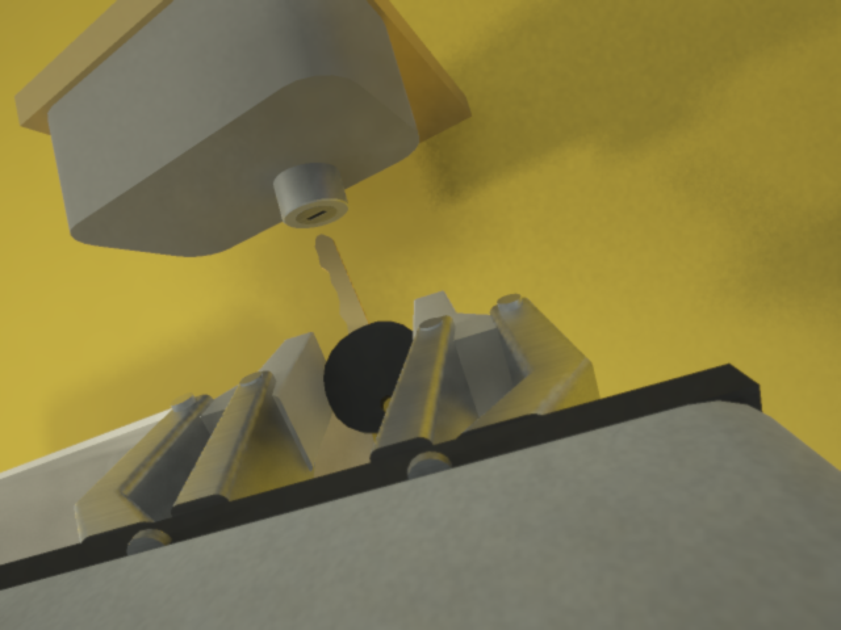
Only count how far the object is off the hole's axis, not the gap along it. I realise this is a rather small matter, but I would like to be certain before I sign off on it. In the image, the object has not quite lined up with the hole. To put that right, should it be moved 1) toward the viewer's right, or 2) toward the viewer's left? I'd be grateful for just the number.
1
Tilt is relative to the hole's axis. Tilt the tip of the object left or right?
Right
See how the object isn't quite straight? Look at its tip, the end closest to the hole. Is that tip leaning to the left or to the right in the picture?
Left
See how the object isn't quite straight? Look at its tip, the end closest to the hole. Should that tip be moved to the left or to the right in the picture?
Right
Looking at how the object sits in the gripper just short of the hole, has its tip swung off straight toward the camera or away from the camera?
Its tip has swung 21° away from the camera.
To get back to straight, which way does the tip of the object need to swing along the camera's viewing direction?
Toward the camera
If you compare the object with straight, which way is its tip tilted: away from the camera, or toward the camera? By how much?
Away from the camera, 21 degrees
